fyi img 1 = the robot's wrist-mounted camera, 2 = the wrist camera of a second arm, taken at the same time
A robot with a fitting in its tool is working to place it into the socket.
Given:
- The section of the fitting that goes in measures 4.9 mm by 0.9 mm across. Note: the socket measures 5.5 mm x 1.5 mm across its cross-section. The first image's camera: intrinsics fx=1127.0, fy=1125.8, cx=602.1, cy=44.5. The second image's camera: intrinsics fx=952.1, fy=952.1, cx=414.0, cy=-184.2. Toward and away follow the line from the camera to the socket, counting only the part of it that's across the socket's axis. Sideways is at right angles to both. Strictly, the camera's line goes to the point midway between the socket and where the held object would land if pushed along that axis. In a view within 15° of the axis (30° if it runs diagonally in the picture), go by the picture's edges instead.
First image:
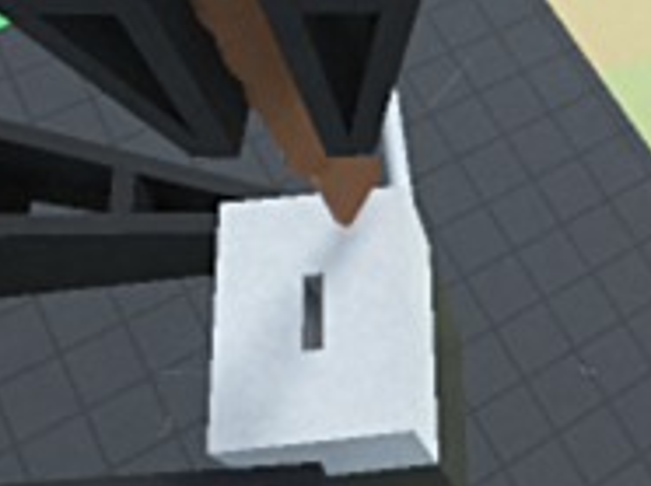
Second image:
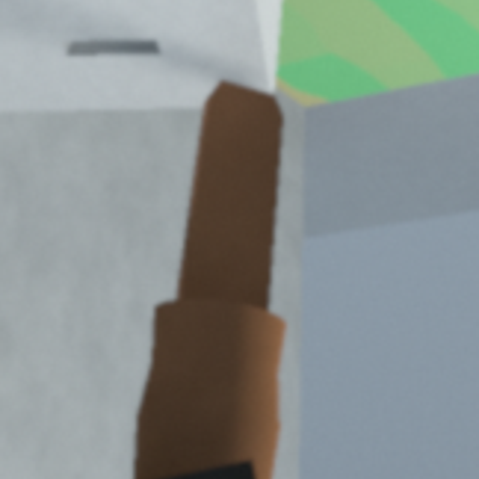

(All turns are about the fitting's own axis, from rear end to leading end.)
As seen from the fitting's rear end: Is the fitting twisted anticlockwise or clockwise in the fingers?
clockwise

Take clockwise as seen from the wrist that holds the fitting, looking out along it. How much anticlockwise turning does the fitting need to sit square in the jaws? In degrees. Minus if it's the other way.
26
